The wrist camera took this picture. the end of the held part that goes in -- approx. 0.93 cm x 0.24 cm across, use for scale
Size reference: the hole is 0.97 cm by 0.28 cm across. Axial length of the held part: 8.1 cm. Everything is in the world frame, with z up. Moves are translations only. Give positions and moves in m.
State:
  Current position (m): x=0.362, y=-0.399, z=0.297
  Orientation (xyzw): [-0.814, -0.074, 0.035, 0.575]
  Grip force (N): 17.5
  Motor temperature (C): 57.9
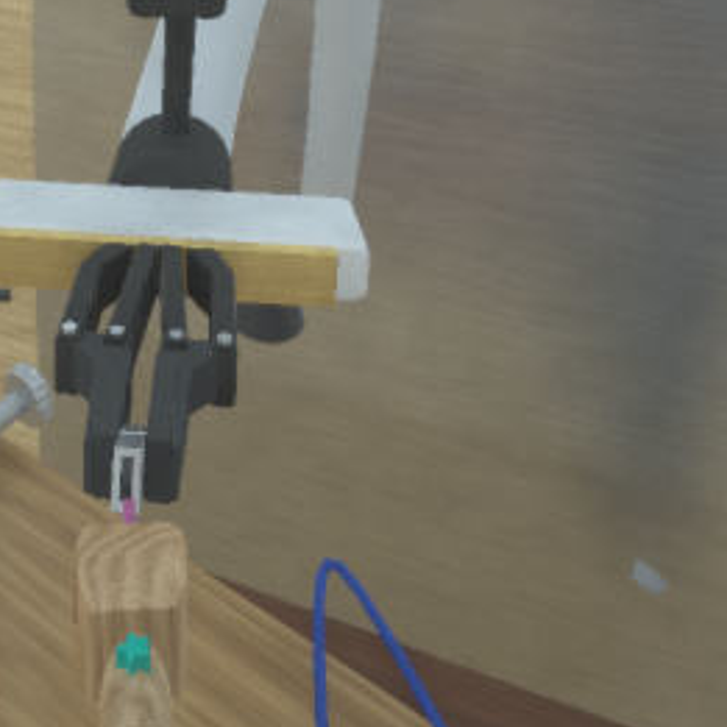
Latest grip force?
17.5 N
